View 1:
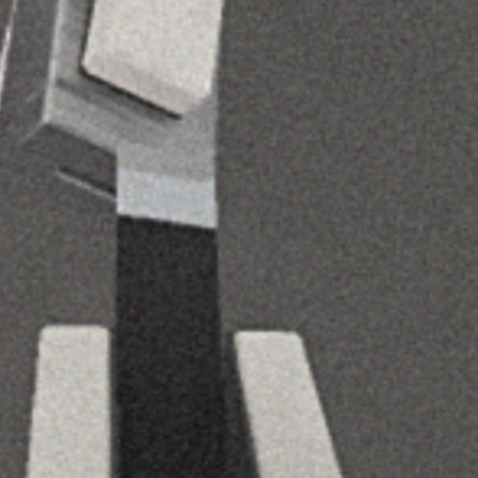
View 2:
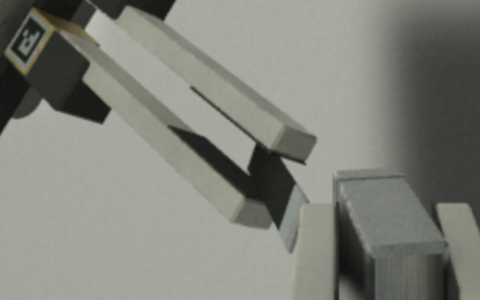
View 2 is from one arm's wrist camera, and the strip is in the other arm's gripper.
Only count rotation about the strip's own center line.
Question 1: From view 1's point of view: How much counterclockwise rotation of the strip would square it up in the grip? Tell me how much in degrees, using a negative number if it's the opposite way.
11
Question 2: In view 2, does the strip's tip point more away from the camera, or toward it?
Toward
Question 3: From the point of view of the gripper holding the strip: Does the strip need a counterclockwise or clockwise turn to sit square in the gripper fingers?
Counterclockwise
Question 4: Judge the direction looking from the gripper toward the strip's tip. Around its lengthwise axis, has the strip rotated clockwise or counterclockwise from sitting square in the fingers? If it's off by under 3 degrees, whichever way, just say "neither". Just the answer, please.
Clockwise
